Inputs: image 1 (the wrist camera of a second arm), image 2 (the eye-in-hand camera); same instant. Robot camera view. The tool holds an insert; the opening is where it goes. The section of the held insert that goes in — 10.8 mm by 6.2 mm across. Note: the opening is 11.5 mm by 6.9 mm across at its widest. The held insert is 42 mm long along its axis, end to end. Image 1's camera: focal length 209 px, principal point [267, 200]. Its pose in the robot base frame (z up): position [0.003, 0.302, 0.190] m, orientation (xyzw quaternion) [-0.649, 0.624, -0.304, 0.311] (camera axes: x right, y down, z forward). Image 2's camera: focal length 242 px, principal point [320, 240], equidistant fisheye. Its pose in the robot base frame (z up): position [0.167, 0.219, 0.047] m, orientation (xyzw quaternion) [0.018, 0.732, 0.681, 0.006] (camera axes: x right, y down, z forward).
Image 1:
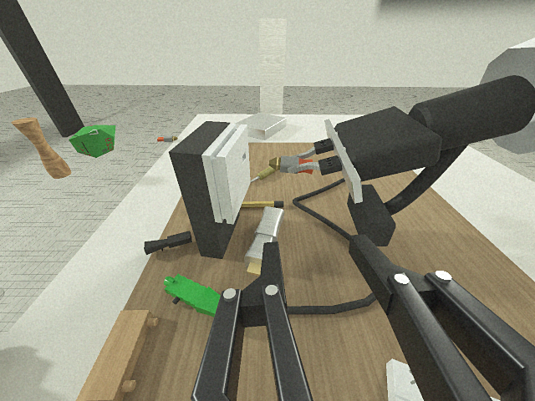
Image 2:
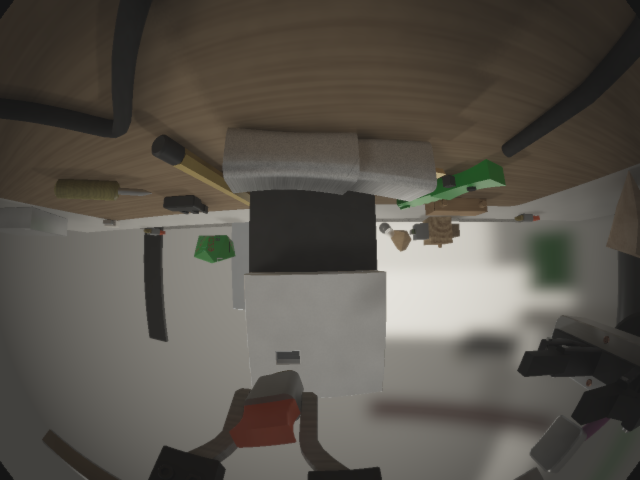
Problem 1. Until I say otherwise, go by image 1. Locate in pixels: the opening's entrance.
[244, 157]

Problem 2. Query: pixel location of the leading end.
[269, 162]

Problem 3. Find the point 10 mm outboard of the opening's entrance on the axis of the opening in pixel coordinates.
[254, 158]

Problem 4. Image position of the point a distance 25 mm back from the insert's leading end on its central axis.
[294, 165]

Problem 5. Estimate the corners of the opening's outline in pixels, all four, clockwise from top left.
[245, 151], [245, 158], [242, 163], [242, 157]

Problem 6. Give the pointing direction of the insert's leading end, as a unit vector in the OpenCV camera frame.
[-1.00, -0.09, 0.02]

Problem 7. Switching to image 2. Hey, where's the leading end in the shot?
[284, 373]

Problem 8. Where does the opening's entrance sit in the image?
[288, 357]

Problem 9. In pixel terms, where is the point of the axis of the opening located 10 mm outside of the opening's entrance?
[287, 366]

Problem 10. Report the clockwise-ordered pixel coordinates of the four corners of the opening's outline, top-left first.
[276, 351], [299, 351], [300, 363], [276, 364]

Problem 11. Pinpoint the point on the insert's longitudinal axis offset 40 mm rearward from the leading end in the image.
[263, 434]

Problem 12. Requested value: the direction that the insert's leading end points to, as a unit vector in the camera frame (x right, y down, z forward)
[0.00, 0.13, 0.99]

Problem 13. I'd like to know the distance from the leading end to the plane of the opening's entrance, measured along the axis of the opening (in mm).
24 mm

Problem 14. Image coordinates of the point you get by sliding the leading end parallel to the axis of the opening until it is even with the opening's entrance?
[286, 351]

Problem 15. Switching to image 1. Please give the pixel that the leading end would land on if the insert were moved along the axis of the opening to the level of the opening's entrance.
[244, 160]

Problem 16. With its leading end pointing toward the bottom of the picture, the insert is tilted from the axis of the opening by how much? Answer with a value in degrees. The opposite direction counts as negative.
0

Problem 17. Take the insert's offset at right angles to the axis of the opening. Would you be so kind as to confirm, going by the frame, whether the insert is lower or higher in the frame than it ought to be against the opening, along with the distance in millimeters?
Lower, 3 mm

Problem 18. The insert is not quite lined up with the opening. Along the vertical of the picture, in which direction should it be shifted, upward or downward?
Upward

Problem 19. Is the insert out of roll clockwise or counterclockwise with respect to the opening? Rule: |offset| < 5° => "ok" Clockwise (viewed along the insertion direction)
Counterclockwise

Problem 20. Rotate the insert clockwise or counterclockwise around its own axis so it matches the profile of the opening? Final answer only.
Clockwise

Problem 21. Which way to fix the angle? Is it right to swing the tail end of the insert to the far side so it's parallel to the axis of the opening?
No

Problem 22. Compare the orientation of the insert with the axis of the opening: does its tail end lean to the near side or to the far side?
Far side

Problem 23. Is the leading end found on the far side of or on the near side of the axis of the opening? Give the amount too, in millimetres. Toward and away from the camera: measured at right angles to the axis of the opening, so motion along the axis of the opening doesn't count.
Far side, 2 mm

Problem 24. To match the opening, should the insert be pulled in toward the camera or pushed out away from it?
Pulled in

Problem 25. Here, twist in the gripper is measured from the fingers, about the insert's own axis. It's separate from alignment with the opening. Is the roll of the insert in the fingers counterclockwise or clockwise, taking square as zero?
Counterclockwise

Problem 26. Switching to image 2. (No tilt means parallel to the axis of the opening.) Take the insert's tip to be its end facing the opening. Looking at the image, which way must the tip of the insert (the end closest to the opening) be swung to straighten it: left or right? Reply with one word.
left

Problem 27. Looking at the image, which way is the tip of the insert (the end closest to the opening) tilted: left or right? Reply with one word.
right
